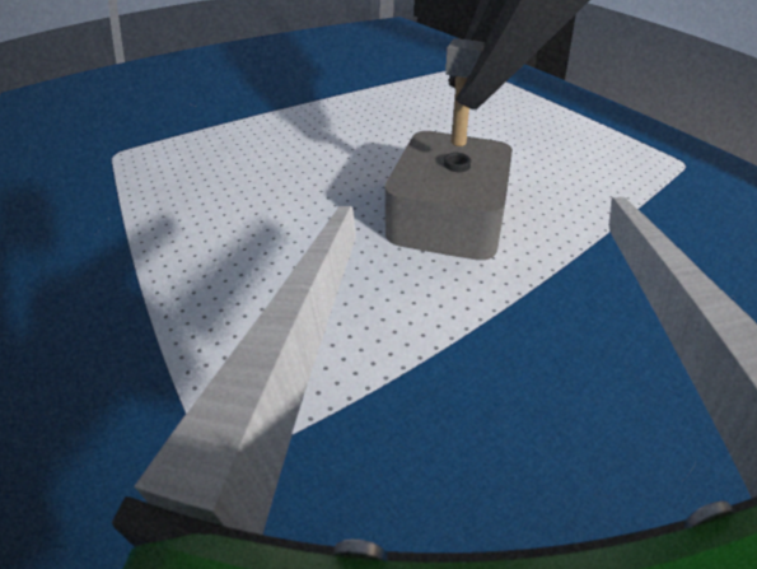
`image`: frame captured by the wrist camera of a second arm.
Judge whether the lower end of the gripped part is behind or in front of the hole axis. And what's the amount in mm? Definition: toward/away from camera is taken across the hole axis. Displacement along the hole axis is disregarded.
0 mm

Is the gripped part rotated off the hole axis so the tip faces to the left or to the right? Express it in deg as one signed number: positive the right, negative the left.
0.2

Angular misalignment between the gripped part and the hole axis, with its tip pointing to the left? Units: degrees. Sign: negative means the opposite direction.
-0.2
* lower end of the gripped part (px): (458, 143)
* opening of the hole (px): (457, 158)
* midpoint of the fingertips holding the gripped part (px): (460, 96)
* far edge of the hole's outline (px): (458, 154)
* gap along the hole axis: 11 mm
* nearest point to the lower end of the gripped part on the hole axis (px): (459, 143)
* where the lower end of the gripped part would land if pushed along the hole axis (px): (456, 158)
